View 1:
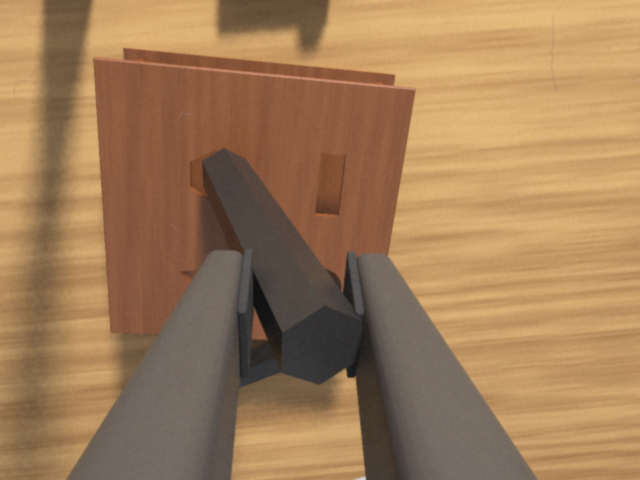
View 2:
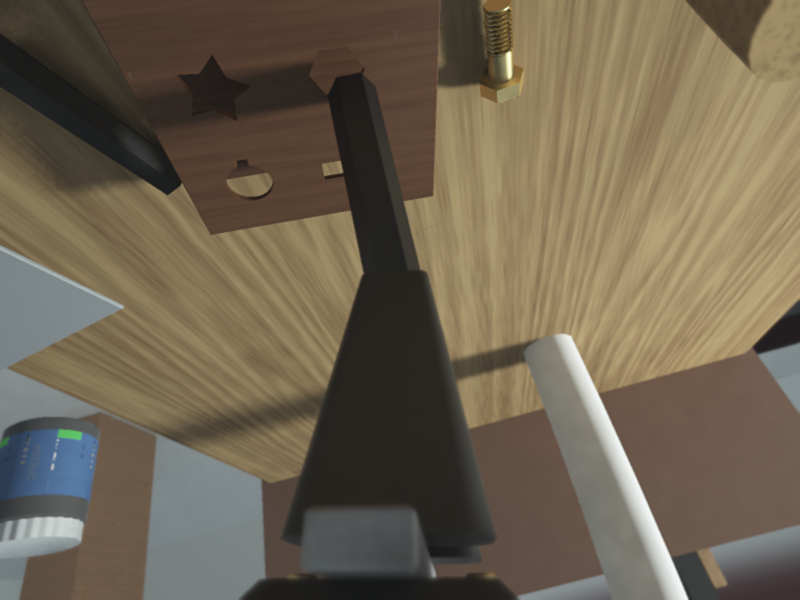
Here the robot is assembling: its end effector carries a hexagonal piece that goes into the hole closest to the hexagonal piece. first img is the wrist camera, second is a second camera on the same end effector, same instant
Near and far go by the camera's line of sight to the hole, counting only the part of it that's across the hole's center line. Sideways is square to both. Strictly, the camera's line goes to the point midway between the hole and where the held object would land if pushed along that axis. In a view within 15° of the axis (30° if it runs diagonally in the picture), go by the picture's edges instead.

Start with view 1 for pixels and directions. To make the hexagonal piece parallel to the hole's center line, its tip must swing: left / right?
Right

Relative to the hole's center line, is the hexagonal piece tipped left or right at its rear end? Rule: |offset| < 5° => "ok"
Right

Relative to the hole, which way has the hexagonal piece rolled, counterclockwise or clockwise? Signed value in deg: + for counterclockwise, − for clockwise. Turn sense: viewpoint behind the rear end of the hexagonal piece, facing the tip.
3

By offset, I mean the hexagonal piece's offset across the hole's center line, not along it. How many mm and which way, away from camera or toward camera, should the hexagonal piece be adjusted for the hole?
4.2 mm away from the camera.
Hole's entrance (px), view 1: [214, 177]
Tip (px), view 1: [224, 172]
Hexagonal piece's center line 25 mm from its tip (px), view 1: [240, 201]
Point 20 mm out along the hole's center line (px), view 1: [206, 199]
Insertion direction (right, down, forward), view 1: [-0.06, -0.41, 0.91]
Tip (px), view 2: [351, 91]
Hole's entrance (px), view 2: [336, 73]
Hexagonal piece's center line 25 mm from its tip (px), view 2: [366, 159]
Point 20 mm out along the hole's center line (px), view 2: [346, 111]
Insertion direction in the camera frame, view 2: [-0.21, -0.81, 0.55]
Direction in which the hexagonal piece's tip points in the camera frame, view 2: [-0.21, -0.93, 0.32]
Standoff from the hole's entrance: 5.0 mm
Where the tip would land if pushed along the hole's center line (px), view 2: [349, 82]
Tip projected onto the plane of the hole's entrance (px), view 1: [226, 167]

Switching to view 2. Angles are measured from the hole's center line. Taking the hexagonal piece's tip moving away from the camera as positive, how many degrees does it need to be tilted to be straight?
15°
